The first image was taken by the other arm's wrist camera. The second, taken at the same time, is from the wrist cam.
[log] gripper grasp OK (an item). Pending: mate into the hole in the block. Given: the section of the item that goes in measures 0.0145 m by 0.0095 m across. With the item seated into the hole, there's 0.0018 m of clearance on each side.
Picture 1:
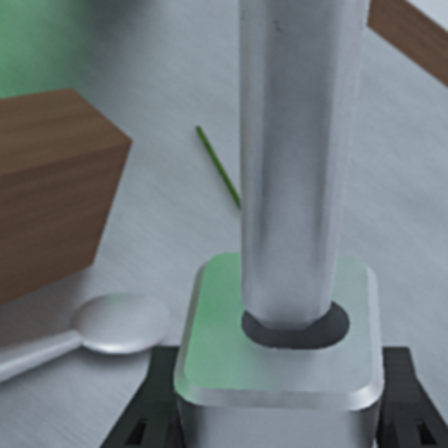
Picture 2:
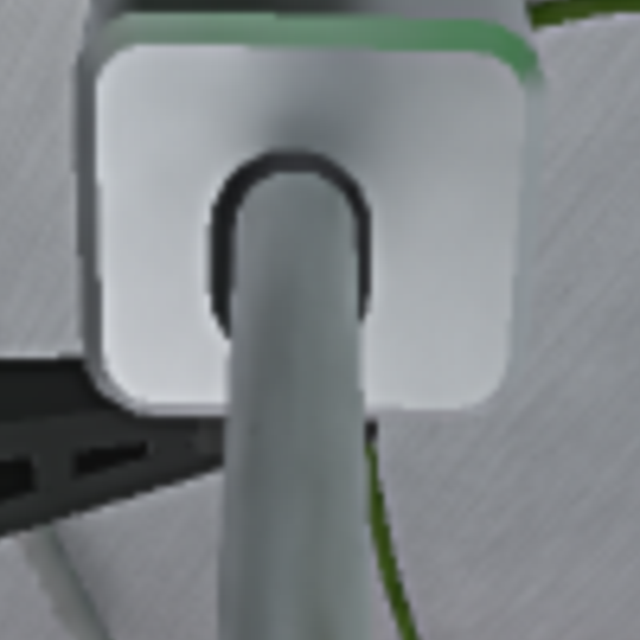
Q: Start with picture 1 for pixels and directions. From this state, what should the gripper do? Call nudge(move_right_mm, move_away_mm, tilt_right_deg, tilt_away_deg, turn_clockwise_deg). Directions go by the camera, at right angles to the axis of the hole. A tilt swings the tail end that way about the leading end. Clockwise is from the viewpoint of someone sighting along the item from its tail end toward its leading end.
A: nudge(1.8, -0.4, -3, 0, 1)
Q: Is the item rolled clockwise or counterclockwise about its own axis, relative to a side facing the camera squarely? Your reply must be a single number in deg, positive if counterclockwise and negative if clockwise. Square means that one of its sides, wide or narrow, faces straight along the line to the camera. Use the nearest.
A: 0
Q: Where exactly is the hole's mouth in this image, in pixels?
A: (295, 321)
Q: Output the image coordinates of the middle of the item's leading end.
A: (284, 318)
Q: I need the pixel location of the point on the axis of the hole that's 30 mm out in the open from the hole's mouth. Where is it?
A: (297, 150)
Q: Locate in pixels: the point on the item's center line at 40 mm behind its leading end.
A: (299, 68)
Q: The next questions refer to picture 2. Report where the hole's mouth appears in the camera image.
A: (290, 261)
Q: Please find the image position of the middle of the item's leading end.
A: (295, 241)
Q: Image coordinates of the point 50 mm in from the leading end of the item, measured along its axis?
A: (294, 547)
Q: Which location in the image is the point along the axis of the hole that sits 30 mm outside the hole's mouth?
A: (292, 412)
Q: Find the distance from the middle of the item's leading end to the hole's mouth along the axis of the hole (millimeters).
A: 0 mm
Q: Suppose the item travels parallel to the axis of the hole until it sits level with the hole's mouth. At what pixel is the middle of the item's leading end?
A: (295, 240)
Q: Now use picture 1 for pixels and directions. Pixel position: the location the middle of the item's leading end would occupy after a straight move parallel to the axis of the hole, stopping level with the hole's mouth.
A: (284, 319)
